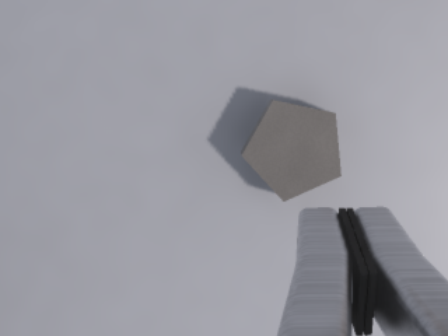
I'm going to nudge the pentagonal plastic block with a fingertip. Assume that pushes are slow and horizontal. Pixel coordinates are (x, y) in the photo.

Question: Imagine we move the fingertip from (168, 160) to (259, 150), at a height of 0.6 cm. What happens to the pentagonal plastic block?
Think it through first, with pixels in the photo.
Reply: In the photo, it goes mostly right.
The center of mass is at (293, 147).
The push's line passes through the center of mass.
Pushing right, through the center of mass, slides it with almost no turn.
Answer: It slides along with almost no turn.
